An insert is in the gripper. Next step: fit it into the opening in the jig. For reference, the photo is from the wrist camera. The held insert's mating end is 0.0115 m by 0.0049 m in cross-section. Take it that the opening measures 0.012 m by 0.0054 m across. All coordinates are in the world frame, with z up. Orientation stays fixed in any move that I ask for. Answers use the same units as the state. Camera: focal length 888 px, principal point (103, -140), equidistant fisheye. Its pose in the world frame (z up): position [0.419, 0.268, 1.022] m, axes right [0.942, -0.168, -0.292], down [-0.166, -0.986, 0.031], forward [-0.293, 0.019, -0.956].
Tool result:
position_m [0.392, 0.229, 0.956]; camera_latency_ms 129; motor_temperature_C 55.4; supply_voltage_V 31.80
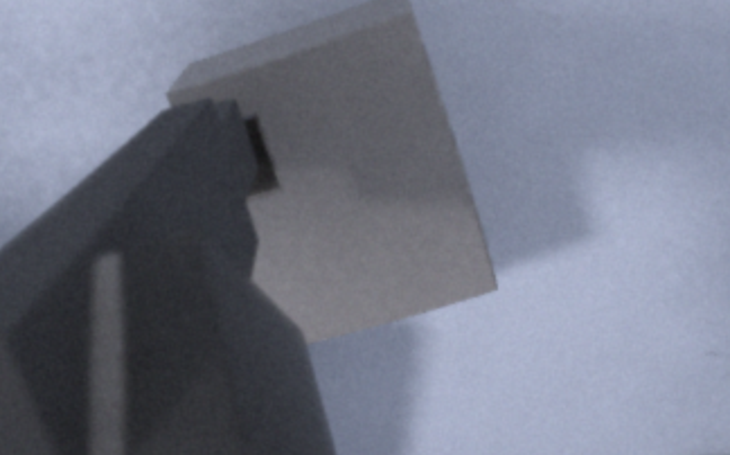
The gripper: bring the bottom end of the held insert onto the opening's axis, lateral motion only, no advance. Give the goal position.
[0.394, 0.225, 0.956]
